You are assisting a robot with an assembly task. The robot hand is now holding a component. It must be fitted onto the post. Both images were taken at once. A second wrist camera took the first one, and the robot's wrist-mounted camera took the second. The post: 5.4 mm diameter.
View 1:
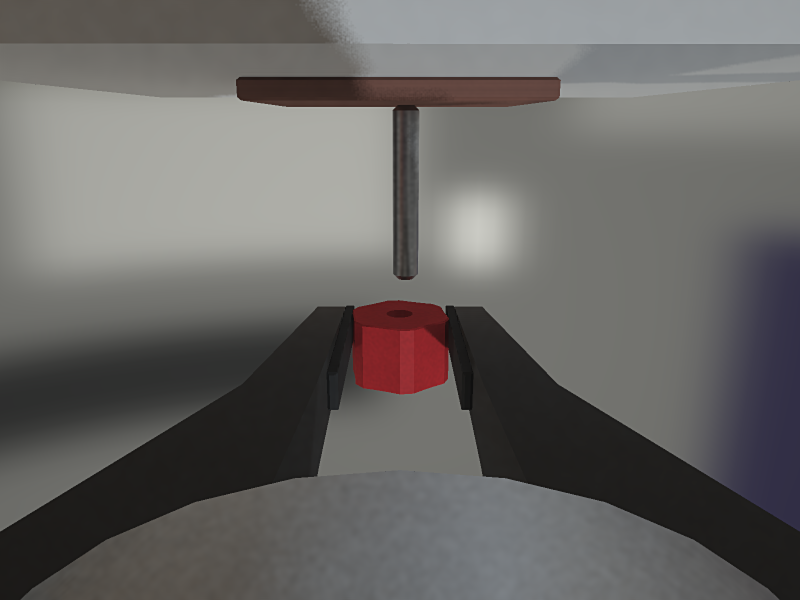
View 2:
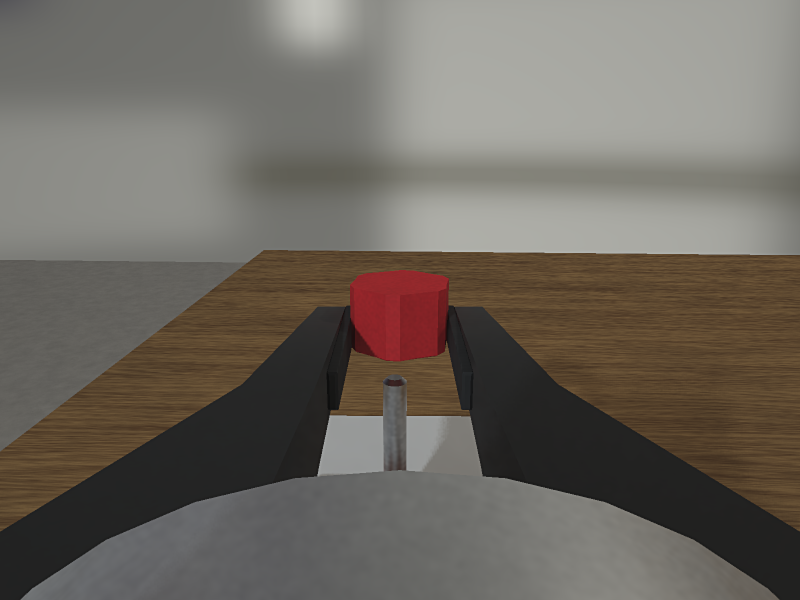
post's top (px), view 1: [405, 278]
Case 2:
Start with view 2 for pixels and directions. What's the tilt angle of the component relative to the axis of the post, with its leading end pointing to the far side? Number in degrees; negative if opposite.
0
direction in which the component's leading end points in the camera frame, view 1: [0.00, -0.96, -0.27]
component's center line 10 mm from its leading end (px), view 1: [399, 357]
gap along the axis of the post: 7.9 mm
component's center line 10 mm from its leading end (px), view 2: [400, 299]
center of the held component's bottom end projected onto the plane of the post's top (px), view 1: [399, 278]
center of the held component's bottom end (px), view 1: [399, 313]
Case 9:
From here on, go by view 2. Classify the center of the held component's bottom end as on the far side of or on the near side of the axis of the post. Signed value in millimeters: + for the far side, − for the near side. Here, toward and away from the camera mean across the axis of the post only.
0.0
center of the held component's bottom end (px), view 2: [400, 343]
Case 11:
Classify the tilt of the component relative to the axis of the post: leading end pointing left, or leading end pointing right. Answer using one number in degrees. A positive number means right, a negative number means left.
0
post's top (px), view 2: [394, 377]
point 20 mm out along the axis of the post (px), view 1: [405, 366]
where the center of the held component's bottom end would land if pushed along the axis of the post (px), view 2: [400, 377]
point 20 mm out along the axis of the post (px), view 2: [394, 290]
